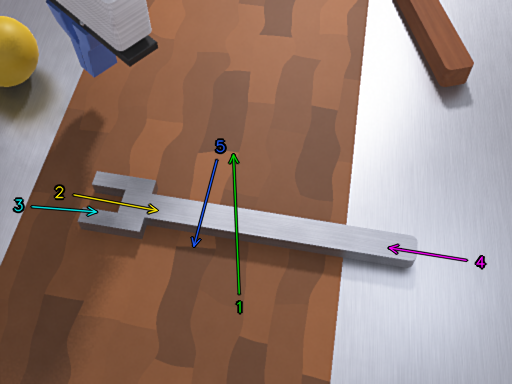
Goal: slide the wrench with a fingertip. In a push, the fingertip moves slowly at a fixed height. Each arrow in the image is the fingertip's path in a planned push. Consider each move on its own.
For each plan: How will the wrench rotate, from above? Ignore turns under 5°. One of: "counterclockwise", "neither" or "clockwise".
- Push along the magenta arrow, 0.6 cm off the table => neither
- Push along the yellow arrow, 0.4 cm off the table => neither
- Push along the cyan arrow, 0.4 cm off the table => neither
